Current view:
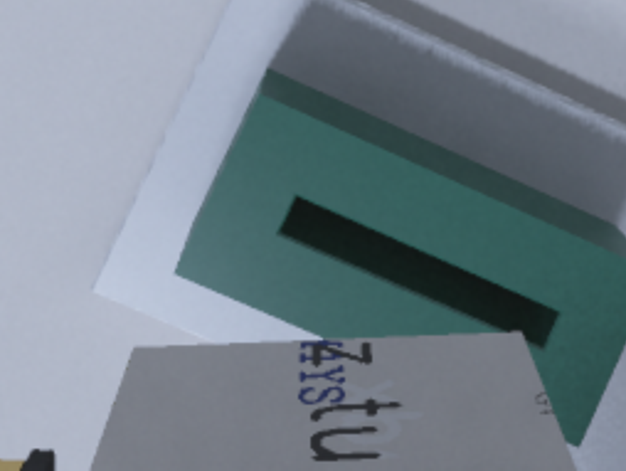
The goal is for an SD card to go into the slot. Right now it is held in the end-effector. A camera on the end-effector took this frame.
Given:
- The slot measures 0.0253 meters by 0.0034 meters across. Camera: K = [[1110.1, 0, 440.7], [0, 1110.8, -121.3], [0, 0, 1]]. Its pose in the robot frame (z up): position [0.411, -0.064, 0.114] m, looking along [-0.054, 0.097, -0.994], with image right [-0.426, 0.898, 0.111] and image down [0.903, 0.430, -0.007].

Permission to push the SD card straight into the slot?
No. Swing the SD card's rear end 3 deg towards the camera, pivoting on its leading end. Twist it 25 deg clockwise, as seen from its rear end. Shift the SD card 7.3 mm right and 5.4 mm away from the camera. Then push it straight in.

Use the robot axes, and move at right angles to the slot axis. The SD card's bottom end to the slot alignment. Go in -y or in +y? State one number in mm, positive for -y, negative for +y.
-9.1

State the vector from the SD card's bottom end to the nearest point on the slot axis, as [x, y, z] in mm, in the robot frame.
[0.3, 9.1, 0.0]

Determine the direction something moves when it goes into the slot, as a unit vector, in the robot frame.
[0.00, 0.00, -1.00]
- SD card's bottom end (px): (331, 354)
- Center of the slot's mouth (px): (421, 273)
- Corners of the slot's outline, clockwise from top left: (296, 196), (560, 312), (543, 349), (279, 233)
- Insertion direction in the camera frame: [-0.11, 0.01, 0.99]
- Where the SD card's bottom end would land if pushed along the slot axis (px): (327, 228)
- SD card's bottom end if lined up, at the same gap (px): (459, 414)
